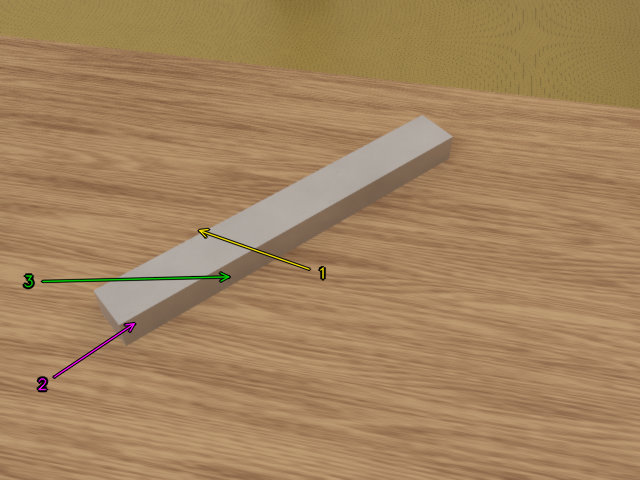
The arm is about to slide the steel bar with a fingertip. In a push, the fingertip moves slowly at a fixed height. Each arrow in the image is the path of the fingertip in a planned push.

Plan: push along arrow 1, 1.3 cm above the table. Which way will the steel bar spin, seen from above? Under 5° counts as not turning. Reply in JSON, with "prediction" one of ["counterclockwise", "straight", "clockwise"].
{"prediction": "clockwise"}
